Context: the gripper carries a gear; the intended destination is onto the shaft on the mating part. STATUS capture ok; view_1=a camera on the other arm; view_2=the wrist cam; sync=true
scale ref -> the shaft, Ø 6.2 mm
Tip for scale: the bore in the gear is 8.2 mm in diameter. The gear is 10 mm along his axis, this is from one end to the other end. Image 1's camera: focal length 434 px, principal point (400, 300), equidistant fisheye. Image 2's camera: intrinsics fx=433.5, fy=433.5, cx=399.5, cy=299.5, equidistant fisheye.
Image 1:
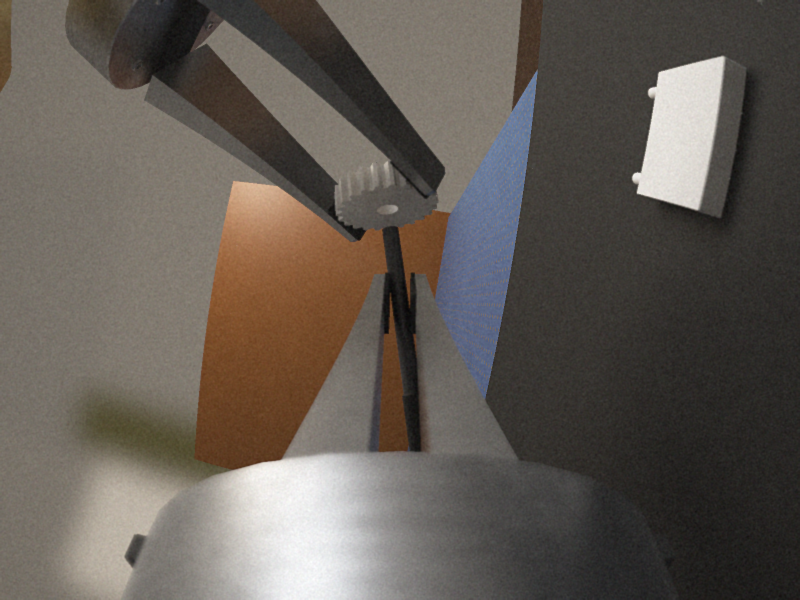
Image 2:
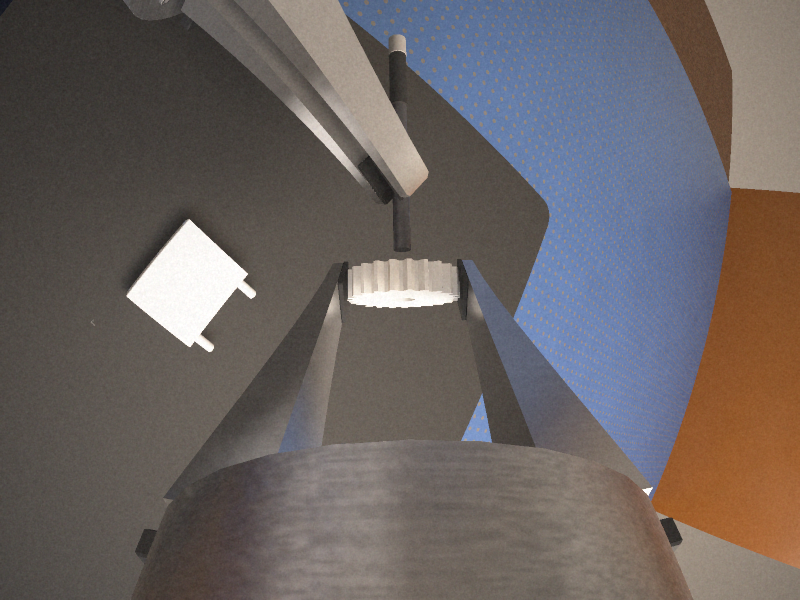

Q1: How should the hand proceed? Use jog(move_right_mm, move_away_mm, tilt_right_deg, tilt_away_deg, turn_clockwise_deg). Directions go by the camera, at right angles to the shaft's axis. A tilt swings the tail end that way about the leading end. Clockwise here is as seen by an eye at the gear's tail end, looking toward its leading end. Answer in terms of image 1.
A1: jog(0.0, 0.0, 0, 0, 0)
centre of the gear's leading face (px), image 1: (387, 209)
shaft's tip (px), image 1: (390, 229)
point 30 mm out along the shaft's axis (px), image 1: (381, 162)
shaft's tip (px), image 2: (402, 249)
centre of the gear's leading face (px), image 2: (402, 272)
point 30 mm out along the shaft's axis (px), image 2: (404, 333)
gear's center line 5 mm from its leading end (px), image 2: (403, 286)
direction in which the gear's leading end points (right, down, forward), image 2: [-0.02, -0.99, 0.16]
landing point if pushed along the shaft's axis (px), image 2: (402, 249)
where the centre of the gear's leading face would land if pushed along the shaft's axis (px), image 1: (390, 229)
